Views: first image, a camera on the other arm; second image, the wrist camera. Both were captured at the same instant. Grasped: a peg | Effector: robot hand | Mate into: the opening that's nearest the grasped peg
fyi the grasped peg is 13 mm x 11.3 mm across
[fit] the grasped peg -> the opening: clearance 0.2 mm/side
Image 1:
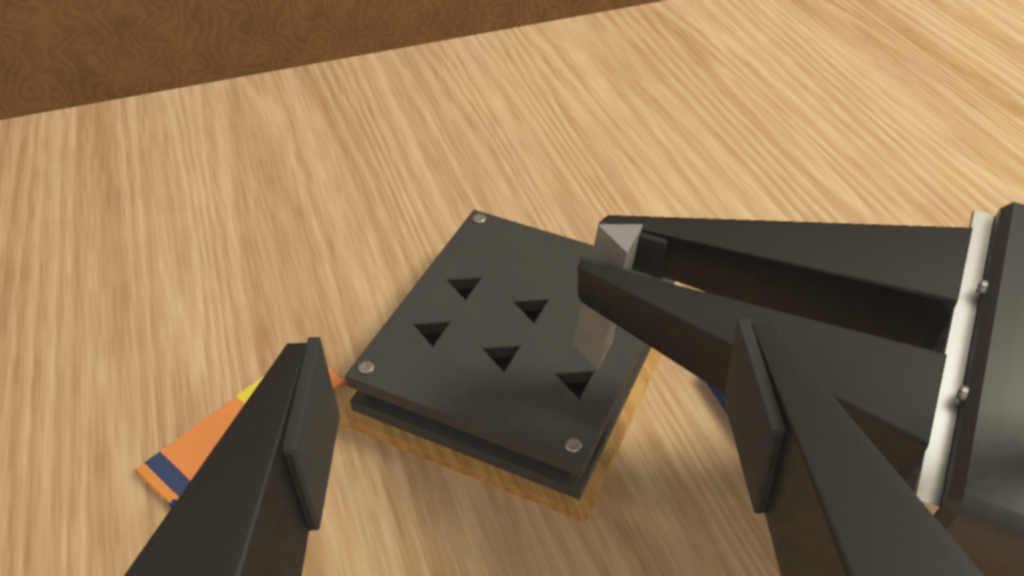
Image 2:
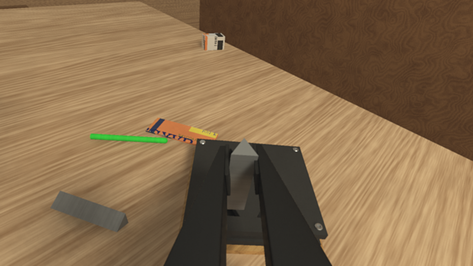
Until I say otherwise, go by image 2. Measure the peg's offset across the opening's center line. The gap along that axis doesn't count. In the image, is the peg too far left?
No

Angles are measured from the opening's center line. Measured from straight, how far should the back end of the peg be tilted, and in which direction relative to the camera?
5.6°, away from the camera

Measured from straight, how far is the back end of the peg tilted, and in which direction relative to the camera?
5.6°, toward the camera

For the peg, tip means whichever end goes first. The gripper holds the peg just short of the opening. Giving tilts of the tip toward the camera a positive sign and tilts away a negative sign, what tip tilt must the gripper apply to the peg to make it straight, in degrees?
+5.6°

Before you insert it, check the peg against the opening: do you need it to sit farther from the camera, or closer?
Farther

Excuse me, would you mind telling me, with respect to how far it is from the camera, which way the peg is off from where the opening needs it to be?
Too near the camera

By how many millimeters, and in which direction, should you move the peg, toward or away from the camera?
5.2 mm away from the camera
